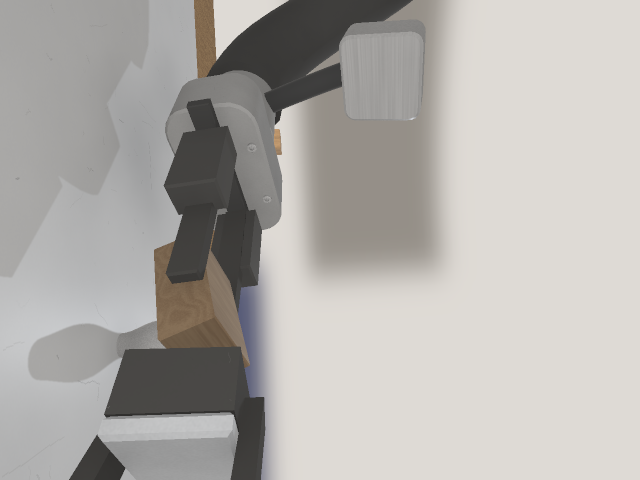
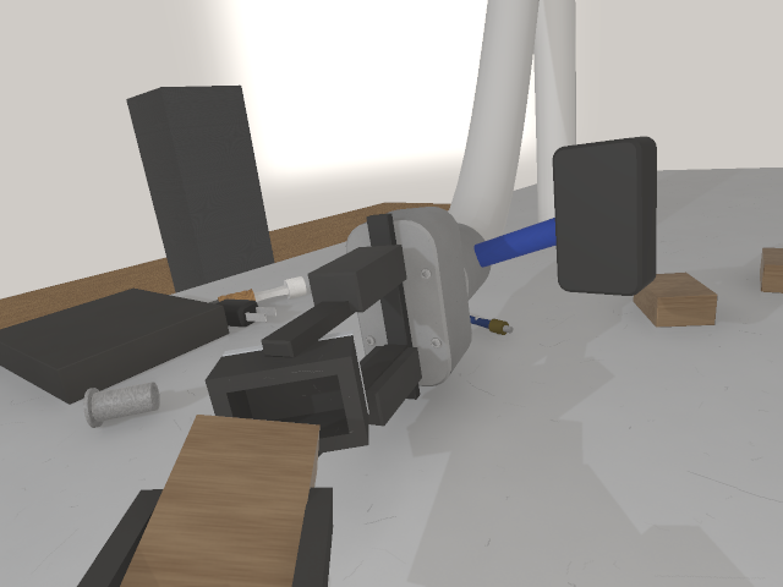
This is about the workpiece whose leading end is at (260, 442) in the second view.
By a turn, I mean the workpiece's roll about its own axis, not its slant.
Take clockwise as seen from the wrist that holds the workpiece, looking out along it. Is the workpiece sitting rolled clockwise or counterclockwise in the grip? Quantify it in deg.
5° clockwise
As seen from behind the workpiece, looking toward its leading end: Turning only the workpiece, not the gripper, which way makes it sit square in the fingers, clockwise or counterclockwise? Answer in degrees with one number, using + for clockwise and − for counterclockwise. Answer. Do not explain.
-5
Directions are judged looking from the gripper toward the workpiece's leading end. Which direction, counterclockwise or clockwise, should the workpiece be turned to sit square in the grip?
Counterclockwise
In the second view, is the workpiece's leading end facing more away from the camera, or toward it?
Away
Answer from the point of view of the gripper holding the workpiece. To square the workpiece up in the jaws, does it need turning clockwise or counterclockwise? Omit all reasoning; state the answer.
Counterclockwise
